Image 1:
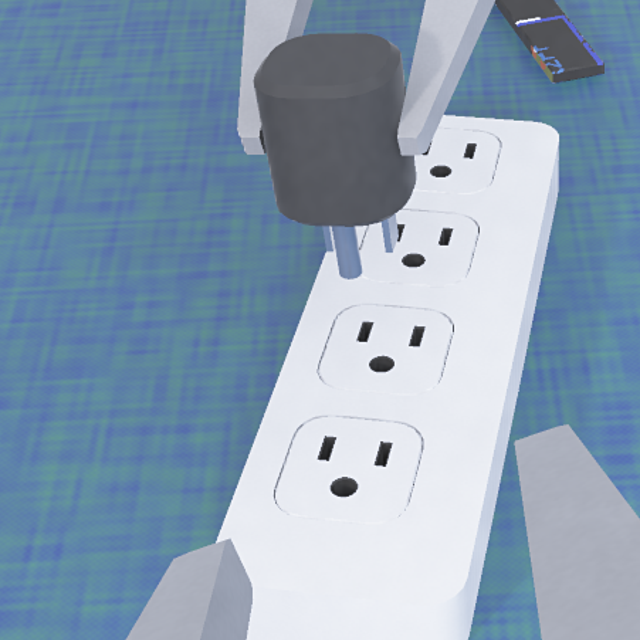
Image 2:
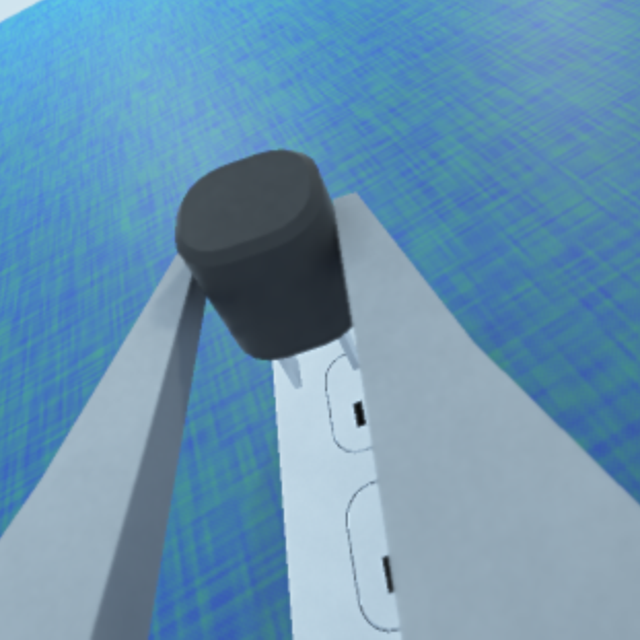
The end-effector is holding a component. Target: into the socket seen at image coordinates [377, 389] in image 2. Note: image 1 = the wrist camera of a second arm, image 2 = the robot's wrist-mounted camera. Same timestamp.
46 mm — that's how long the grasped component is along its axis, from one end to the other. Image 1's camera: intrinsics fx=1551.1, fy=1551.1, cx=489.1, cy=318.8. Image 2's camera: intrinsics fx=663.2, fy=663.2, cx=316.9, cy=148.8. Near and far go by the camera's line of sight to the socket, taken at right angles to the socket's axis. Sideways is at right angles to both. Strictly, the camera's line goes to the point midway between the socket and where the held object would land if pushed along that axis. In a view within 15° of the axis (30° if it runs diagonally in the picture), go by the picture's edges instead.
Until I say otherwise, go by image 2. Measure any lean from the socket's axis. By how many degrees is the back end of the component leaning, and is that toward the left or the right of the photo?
3°, toward the right.
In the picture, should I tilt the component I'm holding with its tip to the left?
No
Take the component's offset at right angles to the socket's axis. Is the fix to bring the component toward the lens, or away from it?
Away from the lens, 17 mm.
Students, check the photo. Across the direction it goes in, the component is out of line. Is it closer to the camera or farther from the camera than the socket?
Closer
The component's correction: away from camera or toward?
Away from the camera.
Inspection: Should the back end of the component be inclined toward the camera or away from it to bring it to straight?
The back end should be inclined 5° away from the camera.
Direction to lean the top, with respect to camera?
Away from the camera.
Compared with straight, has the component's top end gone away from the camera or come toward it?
Toward
